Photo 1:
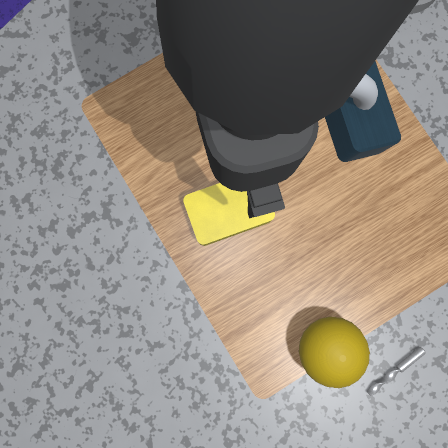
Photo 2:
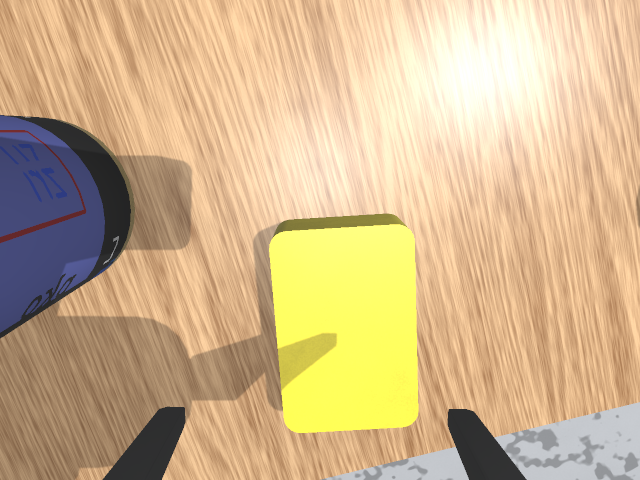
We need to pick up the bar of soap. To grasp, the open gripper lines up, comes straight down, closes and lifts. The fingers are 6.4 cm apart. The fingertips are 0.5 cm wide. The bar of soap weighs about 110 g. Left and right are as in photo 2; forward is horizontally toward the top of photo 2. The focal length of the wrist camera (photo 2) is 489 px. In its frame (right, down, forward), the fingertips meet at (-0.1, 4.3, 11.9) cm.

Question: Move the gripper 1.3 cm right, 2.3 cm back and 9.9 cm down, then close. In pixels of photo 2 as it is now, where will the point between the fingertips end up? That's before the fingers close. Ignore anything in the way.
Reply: (346, 337)

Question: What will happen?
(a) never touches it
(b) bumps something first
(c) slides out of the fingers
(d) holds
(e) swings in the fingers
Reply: d

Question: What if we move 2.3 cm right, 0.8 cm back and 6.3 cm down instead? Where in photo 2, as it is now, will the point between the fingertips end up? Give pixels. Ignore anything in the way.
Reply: (379, 340)

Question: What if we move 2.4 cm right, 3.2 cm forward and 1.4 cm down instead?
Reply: (409, 271)

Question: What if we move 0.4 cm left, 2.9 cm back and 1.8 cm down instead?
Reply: (302, 468)
